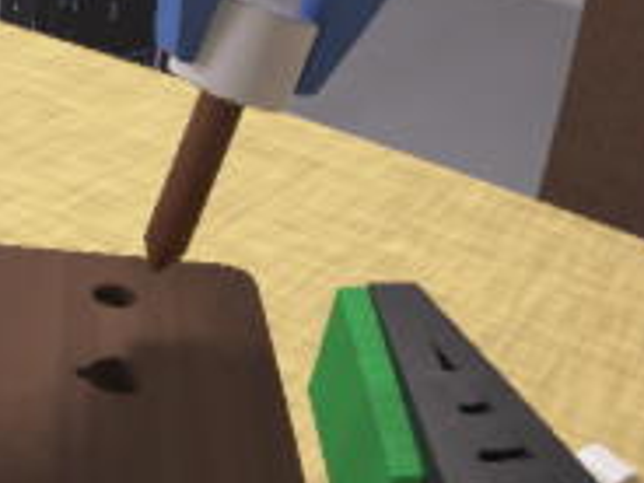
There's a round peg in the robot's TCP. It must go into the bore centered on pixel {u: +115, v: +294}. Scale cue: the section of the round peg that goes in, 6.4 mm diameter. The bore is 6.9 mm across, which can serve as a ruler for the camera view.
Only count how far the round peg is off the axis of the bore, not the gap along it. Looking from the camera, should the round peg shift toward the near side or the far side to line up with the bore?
Far side
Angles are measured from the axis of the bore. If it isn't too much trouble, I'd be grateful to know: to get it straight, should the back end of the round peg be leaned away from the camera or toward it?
Toward
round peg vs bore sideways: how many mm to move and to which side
5 mm, left
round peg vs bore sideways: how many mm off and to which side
5 mm, right
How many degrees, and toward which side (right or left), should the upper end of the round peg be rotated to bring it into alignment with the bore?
13° to the left
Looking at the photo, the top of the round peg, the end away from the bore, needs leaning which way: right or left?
left
